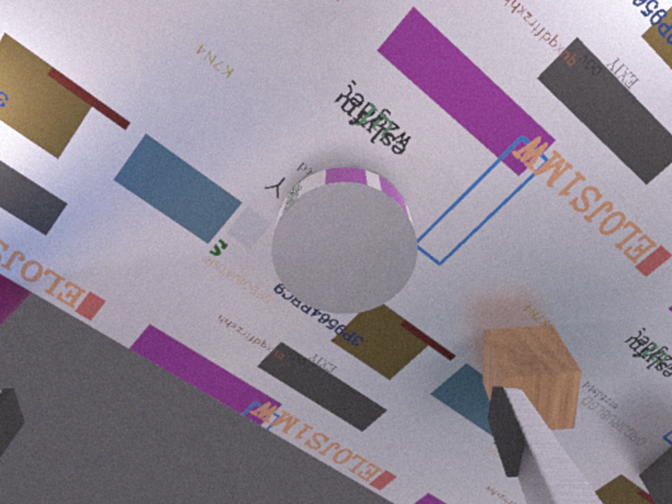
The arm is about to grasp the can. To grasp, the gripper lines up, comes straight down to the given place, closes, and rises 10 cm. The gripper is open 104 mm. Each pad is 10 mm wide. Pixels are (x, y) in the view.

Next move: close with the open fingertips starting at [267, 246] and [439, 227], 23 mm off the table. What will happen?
It's held firmly, and lifts cleanly.
